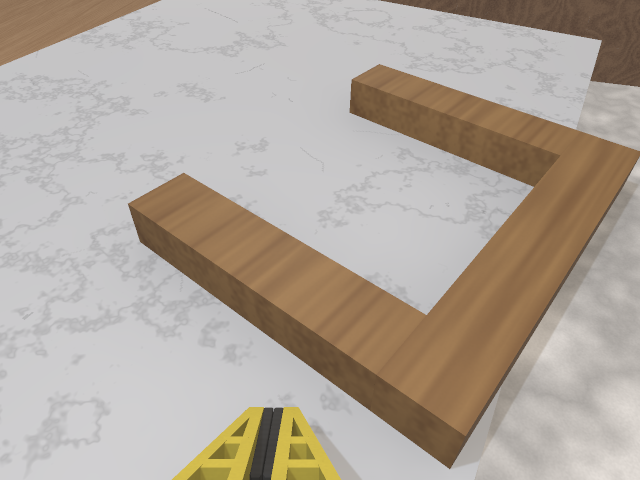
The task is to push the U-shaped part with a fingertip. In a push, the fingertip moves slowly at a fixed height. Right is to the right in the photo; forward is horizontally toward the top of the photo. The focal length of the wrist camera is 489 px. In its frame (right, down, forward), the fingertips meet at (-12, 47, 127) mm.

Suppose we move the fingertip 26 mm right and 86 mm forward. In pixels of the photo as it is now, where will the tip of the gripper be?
(357, 210)

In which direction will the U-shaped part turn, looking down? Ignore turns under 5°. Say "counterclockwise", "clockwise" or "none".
clockwise
